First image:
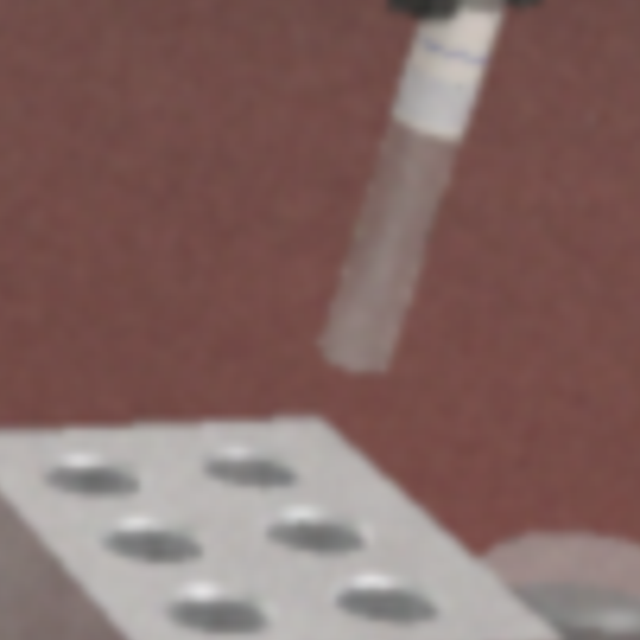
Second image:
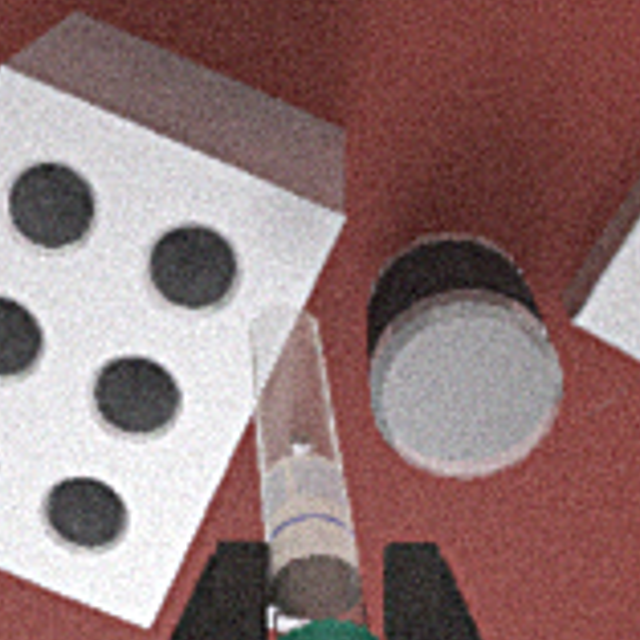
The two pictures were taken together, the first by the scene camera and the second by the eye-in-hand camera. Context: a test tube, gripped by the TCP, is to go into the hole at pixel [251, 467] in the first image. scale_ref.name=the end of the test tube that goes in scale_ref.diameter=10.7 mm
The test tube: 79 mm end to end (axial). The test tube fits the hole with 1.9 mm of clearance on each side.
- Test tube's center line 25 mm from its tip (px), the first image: (400, 207)
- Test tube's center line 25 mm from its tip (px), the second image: (295, 425)
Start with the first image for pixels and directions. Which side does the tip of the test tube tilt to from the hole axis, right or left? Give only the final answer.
Left
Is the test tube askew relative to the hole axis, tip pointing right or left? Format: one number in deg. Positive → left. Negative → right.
11
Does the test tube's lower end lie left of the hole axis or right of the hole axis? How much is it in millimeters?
14 mm right
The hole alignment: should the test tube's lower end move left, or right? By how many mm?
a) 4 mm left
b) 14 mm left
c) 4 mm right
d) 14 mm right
b
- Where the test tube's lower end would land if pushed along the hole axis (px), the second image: (287, 296)
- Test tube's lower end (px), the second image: (283, 331)
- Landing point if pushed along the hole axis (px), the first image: (341, 456)
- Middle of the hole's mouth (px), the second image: (191, 270)
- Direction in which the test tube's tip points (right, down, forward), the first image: [-0.28, 0.91, 0.30]
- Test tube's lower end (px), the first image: (352, 358)
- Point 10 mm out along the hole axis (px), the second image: (184, 291)
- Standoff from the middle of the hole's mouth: 16 mm
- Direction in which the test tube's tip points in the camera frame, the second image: [-0.12, -0.50, 0.86]
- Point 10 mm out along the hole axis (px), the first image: (257, 404)
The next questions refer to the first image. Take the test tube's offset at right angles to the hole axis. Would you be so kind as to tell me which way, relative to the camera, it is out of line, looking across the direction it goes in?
Away from the camera
